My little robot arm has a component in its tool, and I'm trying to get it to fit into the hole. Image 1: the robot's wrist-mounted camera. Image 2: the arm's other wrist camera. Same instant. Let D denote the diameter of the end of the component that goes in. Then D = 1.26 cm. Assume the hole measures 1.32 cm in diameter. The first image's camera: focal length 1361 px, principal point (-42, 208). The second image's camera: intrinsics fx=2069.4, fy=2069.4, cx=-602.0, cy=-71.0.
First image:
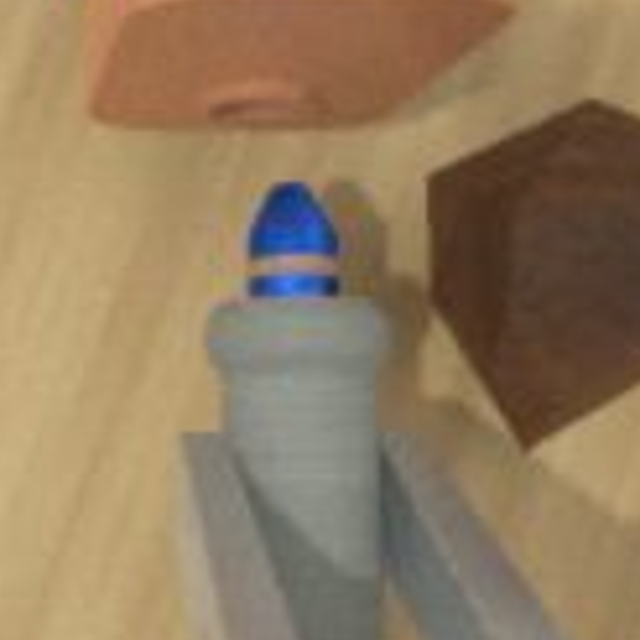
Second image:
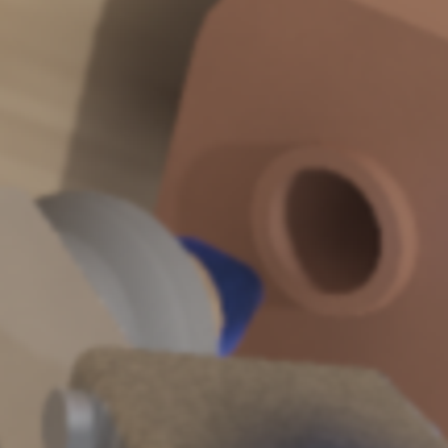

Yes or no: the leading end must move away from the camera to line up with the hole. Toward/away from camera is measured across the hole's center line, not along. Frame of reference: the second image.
No
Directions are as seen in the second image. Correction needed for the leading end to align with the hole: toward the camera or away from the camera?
Toward
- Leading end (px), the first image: (289, 185)
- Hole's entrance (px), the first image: (255, 111)
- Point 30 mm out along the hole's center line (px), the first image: (263, 320)
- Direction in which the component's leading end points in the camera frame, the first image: [0.00, -0.99, 0.17]
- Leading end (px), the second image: (241, 286)
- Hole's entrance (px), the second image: (323, 231)
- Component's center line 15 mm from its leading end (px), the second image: (138, 312)
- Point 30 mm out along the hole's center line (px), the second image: (118, 280)
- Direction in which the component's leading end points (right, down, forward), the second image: [0.87, -0.09, 0.49]
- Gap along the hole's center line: 10.8 mm
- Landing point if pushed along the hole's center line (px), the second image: (311, 268)
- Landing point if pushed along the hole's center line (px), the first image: (286, 112)
